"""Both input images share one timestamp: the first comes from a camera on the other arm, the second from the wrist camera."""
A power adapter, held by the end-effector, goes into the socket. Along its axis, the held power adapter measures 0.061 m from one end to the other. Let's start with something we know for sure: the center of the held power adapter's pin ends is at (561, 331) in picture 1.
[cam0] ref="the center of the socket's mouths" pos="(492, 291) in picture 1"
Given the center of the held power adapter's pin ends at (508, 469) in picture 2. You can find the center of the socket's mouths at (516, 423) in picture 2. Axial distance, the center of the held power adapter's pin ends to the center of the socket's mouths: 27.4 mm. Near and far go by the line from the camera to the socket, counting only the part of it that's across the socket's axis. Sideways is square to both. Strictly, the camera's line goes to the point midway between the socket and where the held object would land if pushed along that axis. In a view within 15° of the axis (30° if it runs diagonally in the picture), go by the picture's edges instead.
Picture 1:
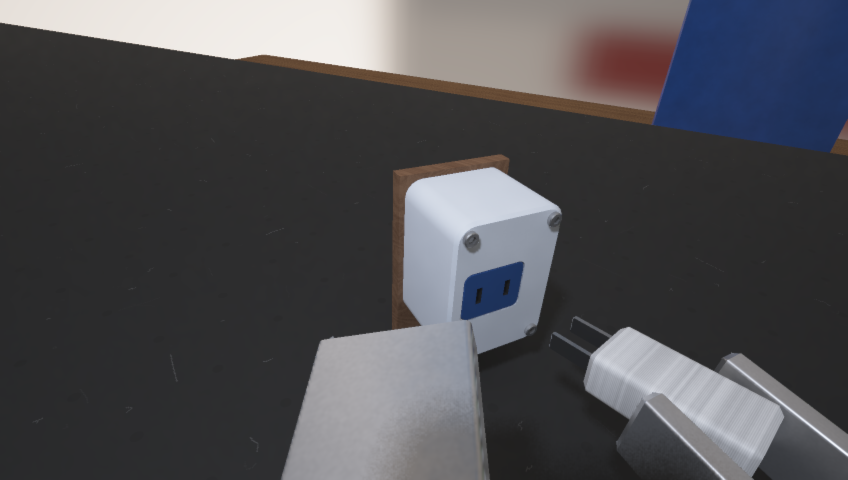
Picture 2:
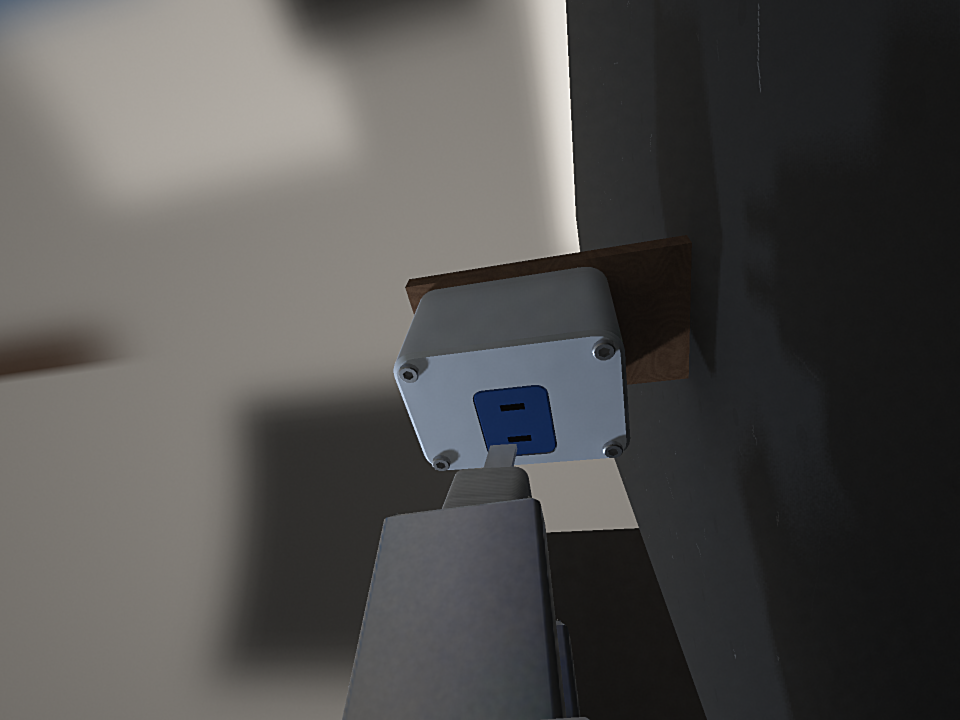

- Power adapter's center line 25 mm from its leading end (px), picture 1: (631, 372)
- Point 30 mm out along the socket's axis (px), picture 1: (544, 342)
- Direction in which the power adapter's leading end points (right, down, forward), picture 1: [-0.67, -0.38, 0.64]
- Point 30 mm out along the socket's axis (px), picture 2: (511, 504)
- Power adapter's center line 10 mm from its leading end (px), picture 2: (502, 494)
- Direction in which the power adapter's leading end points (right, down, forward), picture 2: [0.18, -0.36, 0.92]
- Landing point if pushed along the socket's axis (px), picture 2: (512, 397)
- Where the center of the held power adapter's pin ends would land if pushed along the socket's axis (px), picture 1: (513, 287)

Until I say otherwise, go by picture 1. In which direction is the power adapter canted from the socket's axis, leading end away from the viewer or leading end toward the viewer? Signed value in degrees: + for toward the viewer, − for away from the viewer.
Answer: 8.5

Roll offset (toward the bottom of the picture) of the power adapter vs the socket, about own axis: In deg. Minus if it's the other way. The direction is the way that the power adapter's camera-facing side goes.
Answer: 0.0

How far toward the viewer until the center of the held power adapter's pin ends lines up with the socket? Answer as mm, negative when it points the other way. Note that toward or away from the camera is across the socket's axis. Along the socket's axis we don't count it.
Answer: 7.2

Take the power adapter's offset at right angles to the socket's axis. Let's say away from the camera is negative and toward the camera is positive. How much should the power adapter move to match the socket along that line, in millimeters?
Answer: +7.2 mm

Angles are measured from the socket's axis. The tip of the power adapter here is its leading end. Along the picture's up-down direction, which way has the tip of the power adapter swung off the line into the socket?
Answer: Downward

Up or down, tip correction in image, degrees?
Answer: Up 12.0°

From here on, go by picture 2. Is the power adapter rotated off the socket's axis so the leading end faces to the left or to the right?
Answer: Right

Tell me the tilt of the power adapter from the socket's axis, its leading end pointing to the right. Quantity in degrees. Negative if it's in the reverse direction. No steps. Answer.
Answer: 5.0
